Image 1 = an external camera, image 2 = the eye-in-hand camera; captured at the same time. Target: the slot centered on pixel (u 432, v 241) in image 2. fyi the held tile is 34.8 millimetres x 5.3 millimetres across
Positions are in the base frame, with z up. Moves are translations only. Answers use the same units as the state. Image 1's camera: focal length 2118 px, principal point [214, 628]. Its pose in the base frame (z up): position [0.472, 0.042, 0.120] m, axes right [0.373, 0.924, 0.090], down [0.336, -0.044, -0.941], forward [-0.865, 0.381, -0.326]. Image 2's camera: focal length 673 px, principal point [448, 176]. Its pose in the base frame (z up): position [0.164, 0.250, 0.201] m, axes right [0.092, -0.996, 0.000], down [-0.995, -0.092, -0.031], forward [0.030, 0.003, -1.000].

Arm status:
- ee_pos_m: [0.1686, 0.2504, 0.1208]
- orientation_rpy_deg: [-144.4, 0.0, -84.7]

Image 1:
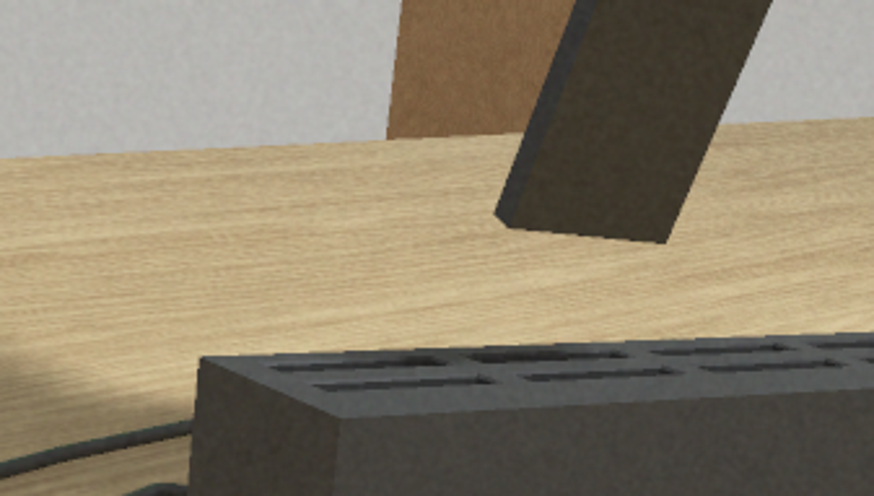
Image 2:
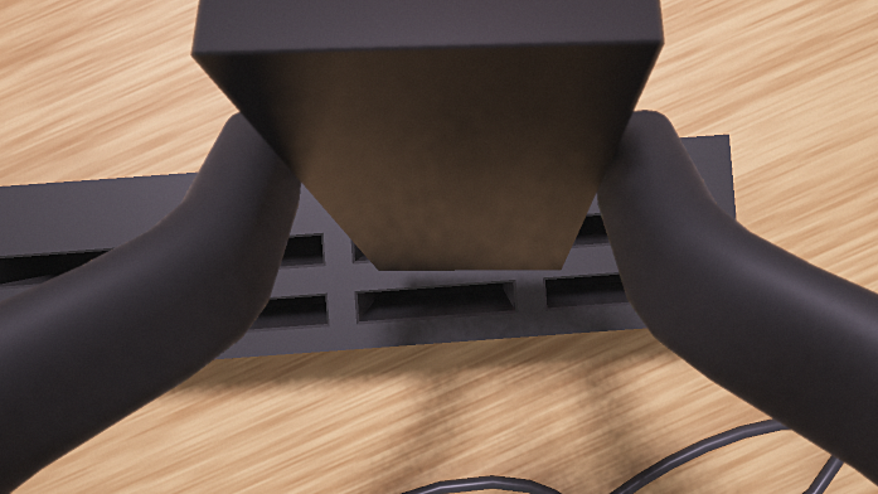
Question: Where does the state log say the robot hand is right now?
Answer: [0.1686, 0.2504, 0.1208]

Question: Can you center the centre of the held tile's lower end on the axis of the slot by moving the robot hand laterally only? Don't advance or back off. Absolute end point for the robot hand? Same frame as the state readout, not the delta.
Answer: [0.1691, 0.2582, 0.1208]

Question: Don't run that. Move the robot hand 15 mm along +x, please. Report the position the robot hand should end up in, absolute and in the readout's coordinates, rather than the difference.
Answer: [0.1836, 0.2504, 0.1208]
